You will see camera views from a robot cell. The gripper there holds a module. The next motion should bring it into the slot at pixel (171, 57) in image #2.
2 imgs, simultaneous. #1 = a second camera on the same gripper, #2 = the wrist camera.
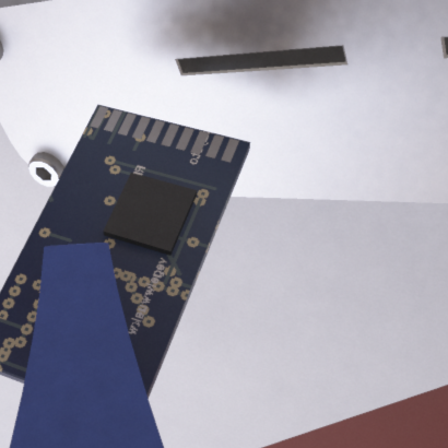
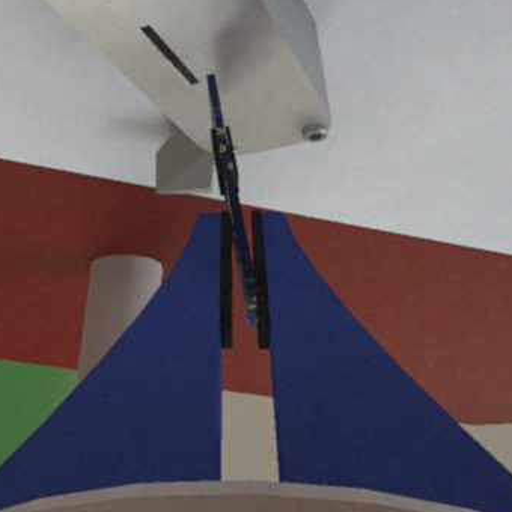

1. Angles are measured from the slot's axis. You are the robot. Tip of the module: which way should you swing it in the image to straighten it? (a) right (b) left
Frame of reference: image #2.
a
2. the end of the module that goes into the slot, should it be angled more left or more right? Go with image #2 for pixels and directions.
right
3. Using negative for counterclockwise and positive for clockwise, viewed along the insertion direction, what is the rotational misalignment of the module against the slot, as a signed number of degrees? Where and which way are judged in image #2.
+22.1°
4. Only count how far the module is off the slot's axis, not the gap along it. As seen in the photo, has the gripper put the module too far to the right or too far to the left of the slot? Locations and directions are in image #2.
It has put it too far to the right.
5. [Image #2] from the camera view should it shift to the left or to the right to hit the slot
to the left
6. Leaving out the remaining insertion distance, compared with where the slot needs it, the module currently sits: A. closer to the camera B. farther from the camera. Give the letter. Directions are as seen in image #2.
B
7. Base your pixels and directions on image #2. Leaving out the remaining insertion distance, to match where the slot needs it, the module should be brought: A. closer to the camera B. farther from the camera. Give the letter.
A
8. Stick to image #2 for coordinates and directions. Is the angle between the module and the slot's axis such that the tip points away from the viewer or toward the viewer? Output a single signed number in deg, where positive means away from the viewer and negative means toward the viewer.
4.2
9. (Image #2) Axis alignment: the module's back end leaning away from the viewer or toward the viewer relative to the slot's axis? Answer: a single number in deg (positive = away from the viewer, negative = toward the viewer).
-4.2
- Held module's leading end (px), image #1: (172, 125)
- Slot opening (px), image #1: (256, 61)
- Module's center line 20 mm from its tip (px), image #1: (115, 247)
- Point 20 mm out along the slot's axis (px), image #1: (194, 166)
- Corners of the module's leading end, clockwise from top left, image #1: (98, 103), (251, 141), (250, 148), (99, 111)
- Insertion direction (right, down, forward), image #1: [0.48, -0.71, 0.51]
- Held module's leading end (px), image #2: (213, 104)
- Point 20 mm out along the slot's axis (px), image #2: (166, 146)
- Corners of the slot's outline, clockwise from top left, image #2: (139, 29), (149, 25), (199, 82), (190, 85)
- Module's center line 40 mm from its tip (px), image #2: (252, 310)
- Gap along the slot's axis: 7 mm
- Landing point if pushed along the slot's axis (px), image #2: (213, 78)
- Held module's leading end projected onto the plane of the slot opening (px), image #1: (191, 95)
